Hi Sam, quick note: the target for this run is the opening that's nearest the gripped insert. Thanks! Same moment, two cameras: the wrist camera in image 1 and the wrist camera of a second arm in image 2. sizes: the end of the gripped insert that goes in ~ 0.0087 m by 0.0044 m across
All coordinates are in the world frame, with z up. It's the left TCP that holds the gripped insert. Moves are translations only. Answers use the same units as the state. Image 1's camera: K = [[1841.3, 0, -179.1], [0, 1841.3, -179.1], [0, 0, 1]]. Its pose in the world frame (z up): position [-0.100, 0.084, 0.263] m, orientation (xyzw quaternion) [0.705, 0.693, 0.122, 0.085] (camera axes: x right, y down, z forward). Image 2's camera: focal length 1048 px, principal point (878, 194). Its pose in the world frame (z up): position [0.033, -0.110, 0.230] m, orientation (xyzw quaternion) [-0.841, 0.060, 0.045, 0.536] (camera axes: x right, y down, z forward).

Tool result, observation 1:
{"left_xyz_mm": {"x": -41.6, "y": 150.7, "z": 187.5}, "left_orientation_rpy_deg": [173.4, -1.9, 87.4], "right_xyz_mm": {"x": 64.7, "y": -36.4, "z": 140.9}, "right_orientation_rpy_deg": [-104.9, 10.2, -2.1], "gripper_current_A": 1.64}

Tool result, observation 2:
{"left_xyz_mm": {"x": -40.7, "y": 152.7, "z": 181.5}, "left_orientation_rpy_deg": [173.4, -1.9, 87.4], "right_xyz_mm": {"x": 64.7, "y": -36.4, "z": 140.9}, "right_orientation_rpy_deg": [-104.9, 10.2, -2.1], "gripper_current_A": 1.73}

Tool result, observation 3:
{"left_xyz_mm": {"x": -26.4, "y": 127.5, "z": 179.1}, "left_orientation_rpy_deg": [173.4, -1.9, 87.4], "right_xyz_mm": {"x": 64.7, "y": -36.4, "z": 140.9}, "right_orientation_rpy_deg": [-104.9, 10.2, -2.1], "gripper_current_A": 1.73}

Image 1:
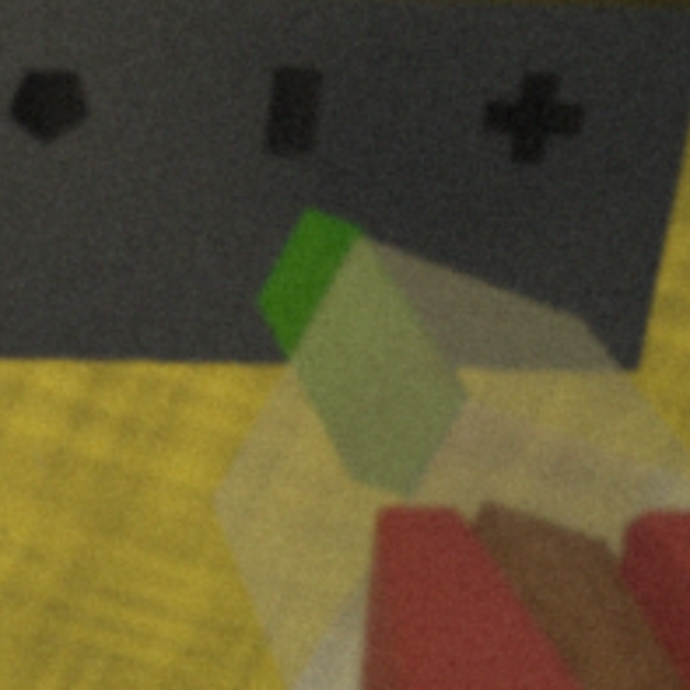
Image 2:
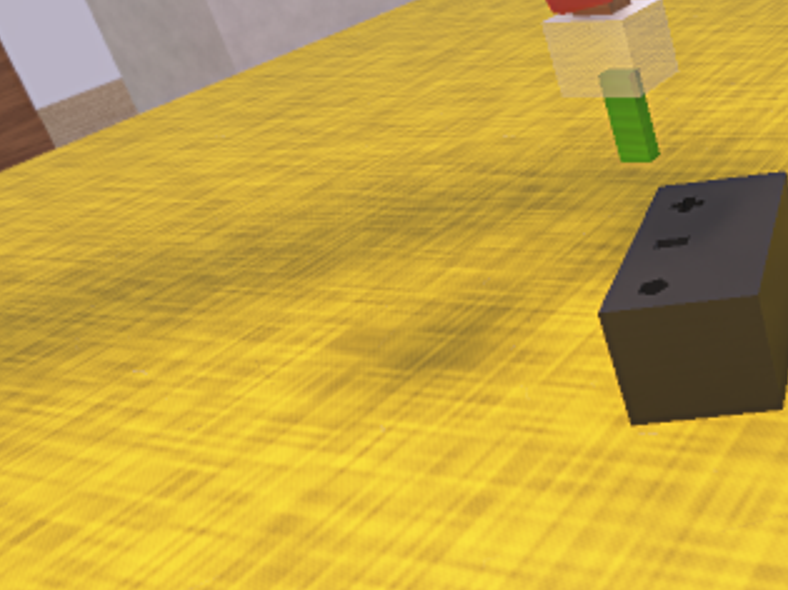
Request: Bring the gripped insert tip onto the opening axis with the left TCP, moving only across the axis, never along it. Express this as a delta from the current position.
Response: {"x": 0.6, "y": 7.2, "z": 0.0}
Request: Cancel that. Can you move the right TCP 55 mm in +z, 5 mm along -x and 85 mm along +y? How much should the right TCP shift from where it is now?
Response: {"x": -5.0, "y": 85.0, "z": 55.0}
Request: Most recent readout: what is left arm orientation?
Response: [173.4, -1.9, 87.4]
